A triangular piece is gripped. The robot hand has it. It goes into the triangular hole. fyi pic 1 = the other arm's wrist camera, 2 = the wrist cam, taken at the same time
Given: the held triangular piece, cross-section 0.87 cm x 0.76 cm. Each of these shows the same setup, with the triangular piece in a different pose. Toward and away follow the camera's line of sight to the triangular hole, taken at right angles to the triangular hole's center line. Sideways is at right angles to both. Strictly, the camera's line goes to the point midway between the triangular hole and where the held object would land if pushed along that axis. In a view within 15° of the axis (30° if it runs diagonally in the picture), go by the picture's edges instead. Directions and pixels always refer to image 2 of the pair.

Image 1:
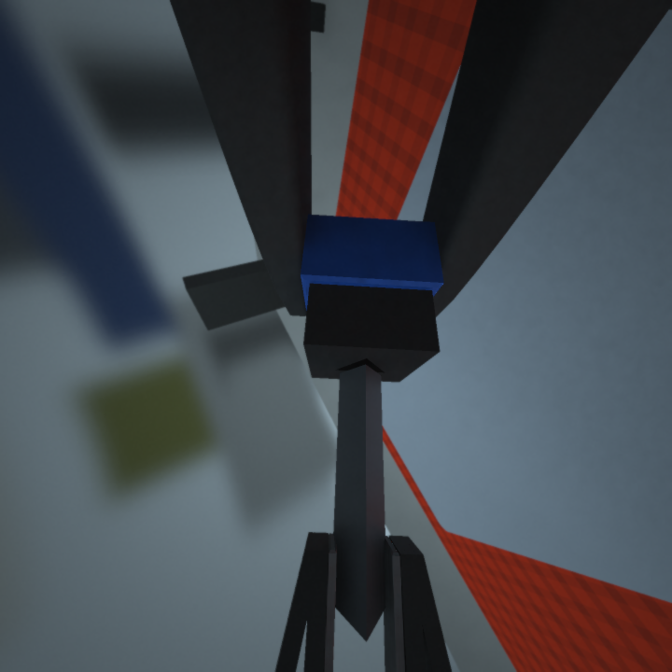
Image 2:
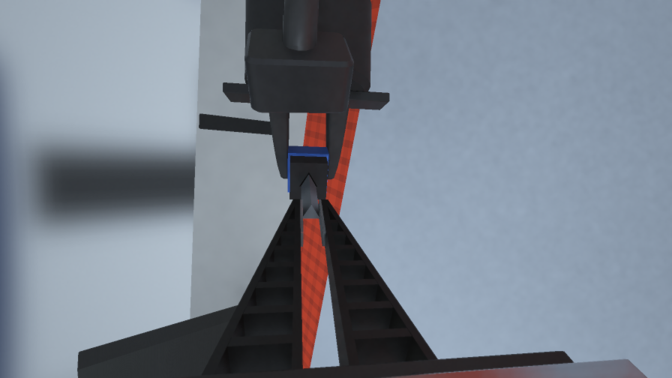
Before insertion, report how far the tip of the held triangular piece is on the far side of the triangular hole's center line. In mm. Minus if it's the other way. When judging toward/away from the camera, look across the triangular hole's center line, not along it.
0.0
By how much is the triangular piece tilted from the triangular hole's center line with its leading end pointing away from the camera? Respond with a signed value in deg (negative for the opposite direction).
0
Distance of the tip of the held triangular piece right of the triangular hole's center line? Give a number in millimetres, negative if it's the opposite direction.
0.0
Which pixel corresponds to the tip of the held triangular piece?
(308, 182)
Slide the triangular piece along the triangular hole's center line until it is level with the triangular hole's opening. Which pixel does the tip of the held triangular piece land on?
(308, 181)
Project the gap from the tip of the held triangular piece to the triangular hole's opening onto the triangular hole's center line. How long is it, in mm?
0.8 mm

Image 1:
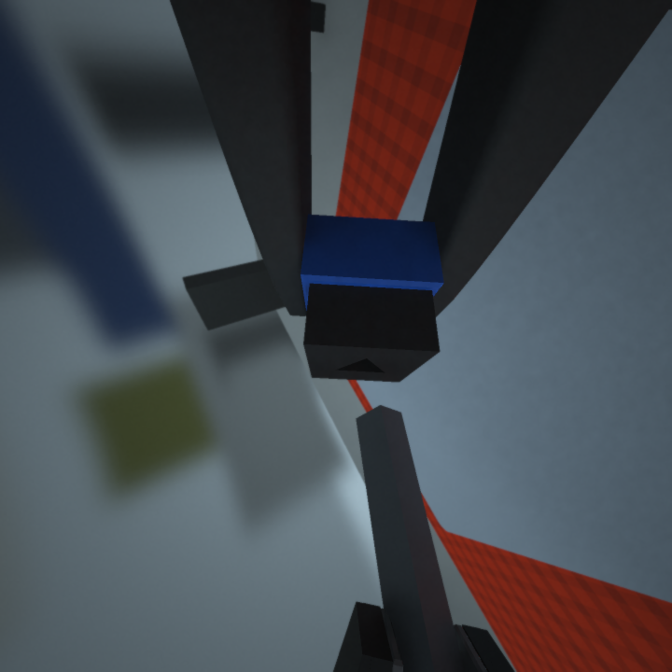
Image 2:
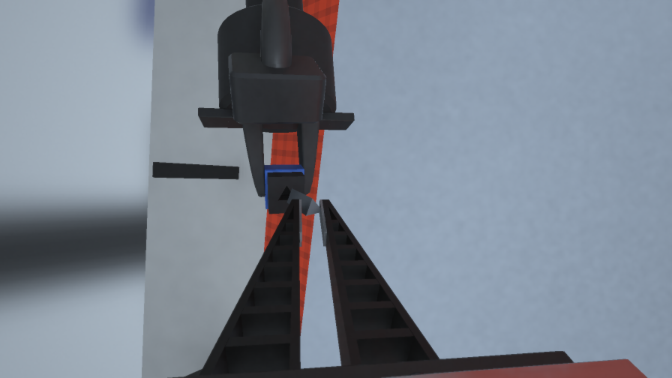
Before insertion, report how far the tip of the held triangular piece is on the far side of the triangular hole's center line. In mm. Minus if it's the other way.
-0.8
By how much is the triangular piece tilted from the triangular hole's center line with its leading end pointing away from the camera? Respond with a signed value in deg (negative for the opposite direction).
6
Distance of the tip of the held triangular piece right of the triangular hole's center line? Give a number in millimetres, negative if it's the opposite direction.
3.3
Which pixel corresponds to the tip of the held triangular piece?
(293, 196)
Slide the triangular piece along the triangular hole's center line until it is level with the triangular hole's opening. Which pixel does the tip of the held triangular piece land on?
(291, 192)
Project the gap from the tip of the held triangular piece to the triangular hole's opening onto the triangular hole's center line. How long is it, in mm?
8.7 mm

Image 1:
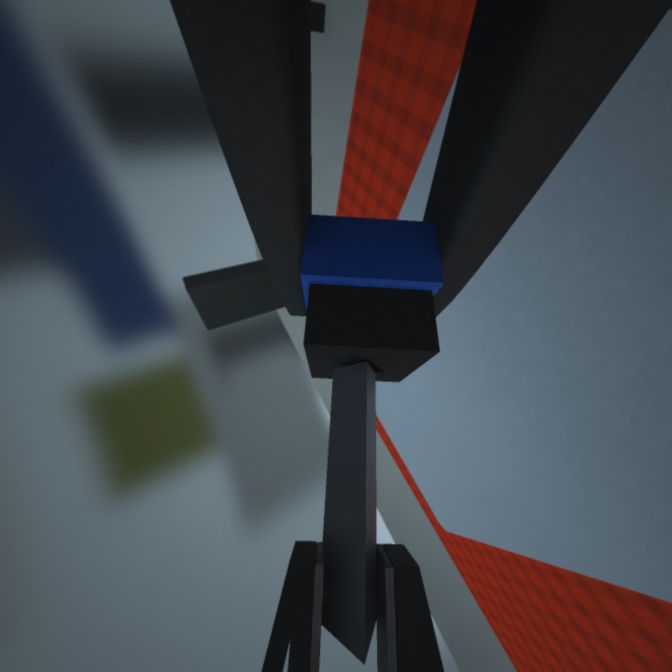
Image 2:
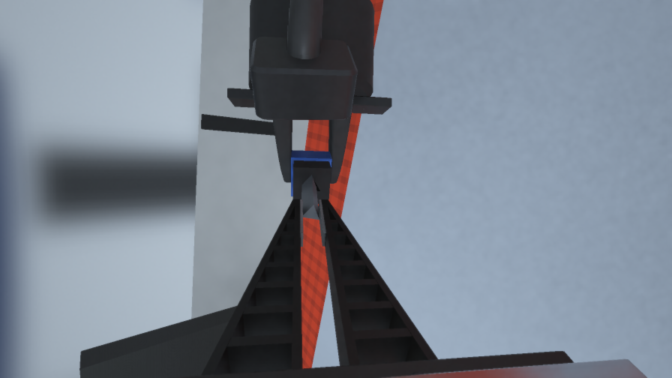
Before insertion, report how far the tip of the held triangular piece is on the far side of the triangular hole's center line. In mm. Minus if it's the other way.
-3.1
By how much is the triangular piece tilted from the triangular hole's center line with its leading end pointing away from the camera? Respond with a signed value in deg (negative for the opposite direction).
0
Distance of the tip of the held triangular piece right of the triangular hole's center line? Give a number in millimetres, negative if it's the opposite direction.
-0.7
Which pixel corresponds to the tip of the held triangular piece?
(310, 182)
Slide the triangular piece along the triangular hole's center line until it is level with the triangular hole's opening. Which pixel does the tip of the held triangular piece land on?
(309, 181)
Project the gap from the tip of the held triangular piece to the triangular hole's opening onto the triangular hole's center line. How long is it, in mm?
1.0 mm

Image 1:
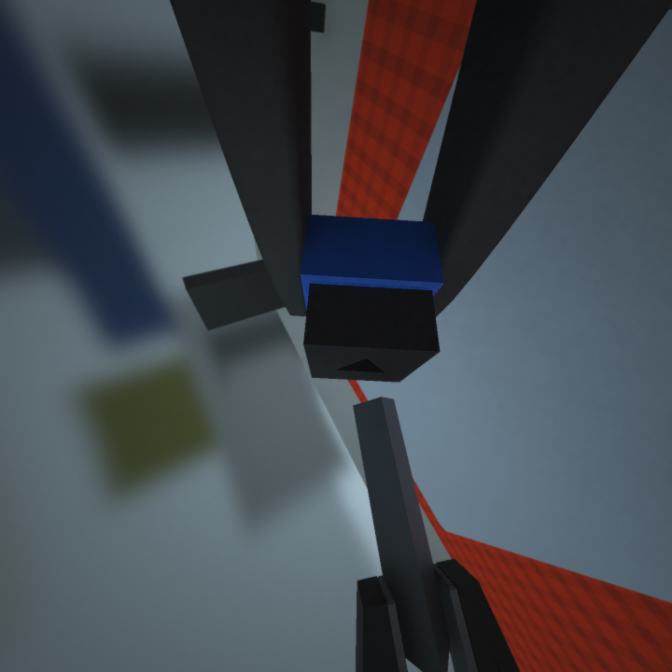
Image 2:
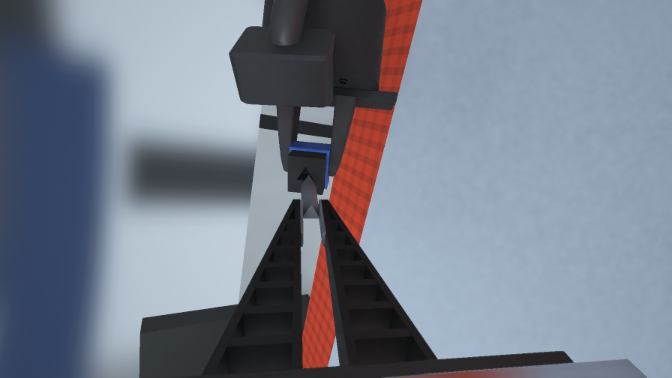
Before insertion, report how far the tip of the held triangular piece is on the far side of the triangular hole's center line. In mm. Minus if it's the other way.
0.2
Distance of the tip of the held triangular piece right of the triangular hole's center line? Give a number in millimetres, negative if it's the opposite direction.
3.1
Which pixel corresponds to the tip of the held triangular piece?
(308, 182)
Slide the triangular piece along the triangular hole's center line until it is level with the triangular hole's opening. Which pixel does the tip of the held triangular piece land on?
(310, 178)
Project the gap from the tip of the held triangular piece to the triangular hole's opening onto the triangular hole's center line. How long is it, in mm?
6.2 mm

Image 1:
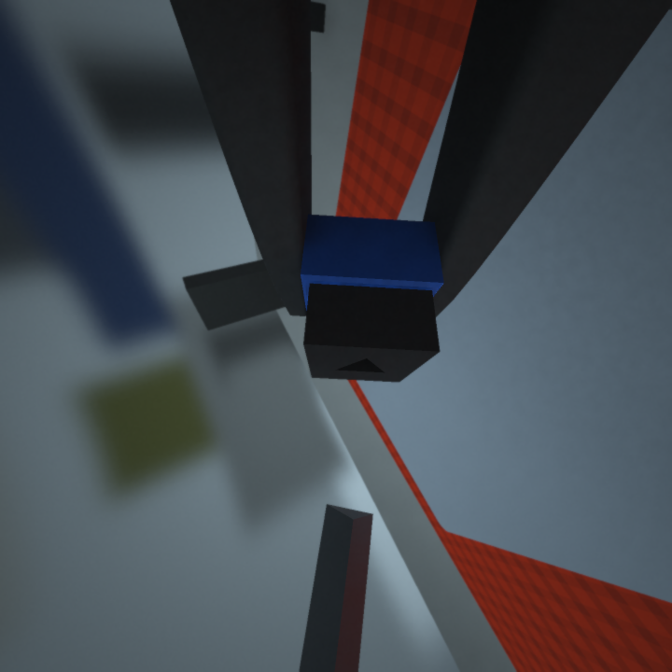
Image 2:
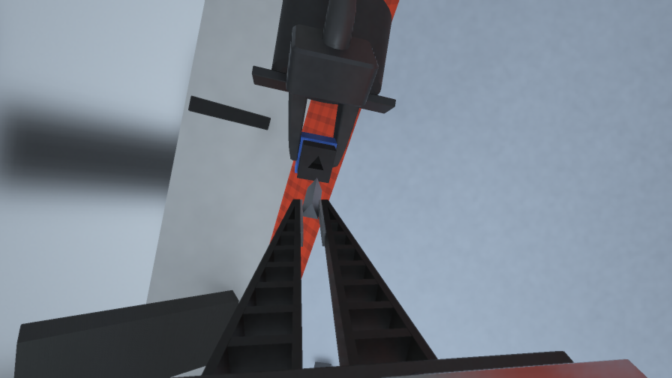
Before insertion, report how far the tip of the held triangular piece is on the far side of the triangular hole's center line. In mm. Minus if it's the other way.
2.9
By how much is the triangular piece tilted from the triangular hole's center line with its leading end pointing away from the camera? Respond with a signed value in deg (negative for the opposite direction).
5
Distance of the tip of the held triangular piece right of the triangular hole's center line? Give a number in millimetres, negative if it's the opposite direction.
-2.5
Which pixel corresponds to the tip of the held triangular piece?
(315, 185)
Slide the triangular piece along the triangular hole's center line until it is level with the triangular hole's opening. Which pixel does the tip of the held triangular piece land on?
(313, 169)
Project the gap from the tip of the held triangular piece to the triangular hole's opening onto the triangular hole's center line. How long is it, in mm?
25.2 mm
